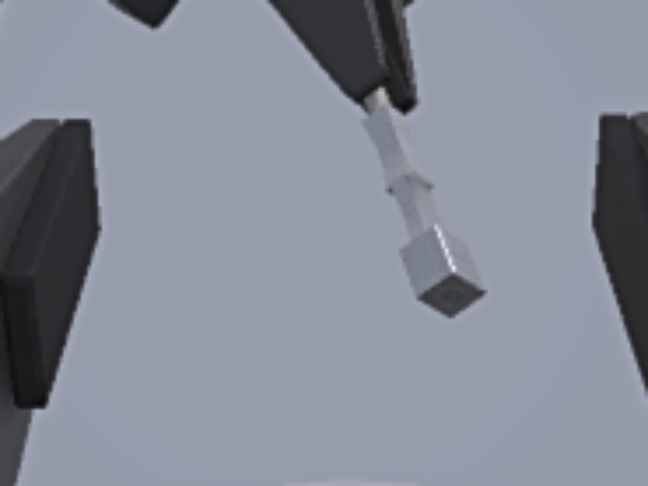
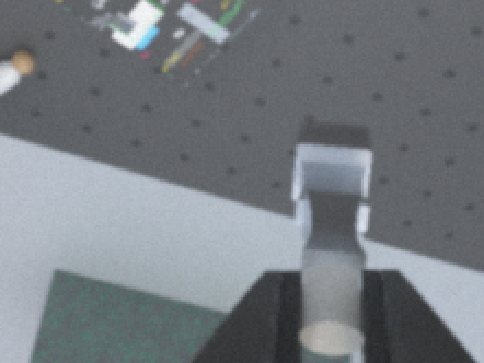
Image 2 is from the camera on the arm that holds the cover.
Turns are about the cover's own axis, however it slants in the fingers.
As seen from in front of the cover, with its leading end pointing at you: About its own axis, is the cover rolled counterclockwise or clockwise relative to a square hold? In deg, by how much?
6 deg counterclockwise
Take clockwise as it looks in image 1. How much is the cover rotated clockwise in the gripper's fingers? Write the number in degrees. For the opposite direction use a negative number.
-6
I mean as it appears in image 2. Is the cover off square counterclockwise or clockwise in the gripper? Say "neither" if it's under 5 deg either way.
clockwise
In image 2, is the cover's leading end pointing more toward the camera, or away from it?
away
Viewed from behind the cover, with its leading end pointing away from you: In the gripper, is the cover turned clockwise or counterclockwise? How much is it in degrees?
6 deg clockwise
